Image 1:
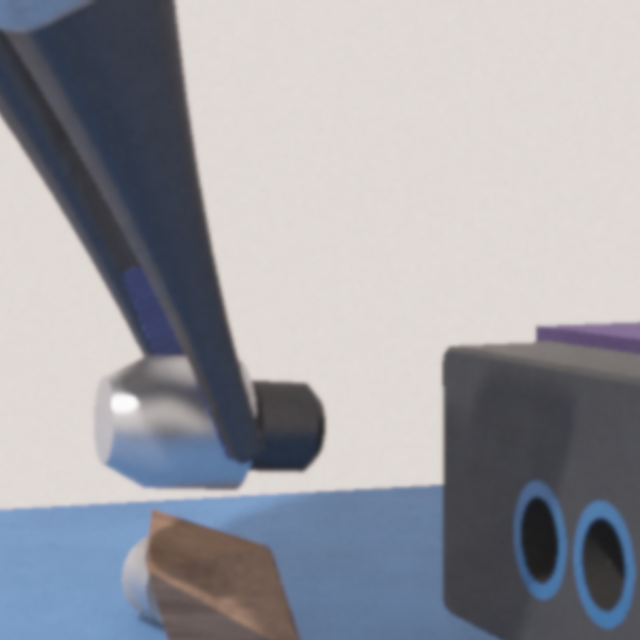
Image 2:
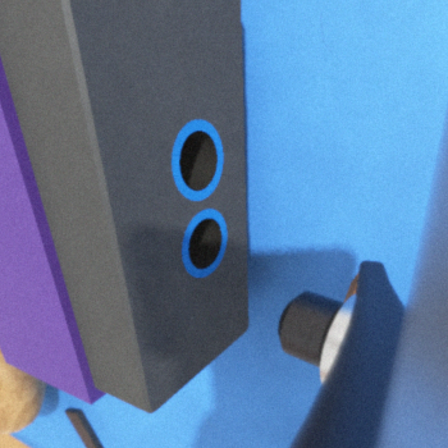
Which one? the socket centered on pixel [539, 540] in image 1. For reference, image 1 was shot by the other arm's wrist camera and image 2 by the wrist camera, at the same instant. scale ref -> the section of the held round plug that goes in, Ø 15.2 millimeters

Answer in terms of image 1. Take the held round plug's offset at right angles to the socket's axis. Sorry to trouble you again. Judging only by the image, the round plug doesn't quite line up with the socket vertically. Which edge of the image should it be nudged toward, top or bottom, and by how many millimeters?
Bottom, 22.0 mm

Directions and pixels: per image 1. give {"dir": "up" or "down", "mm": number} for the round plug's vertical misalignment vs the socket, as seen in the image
{"dir": "up", "mm": 22.0}

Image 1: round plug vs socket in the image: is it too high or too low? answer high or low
high

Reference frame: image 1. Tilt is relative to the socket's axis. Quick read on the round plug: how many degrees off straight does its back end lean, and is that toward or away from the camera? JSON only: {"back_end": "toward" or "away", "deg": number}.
{"back_end": "toward", "deg": 2}

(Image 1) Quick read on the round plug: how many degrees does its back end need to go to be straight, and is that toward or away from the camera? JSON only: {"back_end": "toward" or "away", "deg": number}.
{"back_end": "away", "deg": 2}

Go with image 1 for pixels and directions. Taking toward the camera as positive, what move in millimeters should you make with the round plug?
-3.6 mm

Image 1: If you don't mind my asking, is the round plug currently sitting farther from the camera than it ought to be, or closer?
closer

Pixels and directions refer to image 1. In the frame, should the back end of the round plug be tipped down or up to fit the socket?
down
